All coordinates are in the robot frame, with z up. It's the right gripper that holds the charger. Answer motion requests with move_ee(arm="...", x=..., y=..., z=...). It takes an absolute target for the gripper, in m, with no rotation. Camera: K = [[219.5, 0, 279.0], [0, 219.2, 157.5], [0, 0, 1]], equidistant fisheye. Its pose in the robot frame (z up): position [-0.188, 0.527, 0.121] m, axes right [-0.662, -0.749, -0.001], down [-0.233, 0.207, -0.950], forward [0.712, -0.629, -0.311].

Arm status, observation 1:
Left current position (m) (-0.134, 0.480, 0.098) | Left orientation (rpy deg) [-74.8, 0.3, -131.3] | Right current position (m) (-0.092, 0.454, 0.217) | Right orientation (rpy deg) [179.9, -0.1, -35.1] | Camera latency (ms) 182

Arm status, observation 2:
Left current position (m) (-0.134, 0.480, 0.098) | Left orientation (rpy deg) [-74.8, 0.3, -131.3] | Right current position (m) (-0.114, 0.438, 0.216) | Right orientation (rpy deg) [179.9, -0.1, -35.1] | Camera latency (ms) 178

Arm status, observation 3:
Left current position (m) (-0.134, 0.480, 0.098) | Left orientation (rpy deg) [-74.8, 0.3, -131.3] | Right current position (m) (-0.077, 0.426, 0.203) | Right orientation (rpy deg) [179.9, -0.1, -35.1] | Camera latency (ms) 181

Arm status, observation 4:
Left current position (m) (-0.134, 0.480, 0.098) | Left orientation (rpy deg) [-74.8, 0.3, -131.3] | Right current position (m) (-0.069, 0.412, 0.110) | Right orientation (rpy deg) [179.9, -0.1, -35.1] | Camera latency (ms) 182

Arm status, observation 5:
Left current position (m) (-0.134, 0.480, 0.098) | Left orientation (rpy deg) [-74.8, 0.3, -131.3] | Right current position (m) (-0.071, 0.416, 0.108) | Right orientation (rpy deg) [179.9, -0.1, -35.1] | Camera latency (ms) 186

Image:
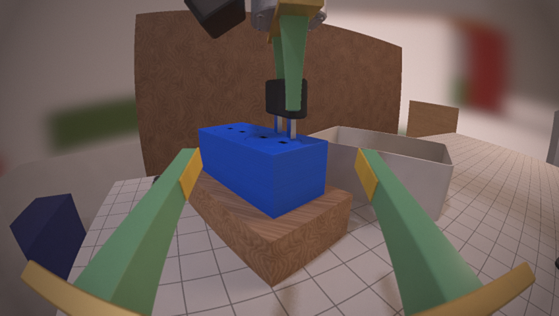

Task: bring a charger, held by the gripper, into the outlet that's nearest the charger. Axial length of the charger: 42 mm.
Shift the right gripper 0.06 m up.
move_ee(arm="right", x=-0.071, y=0.416, z=0.168)
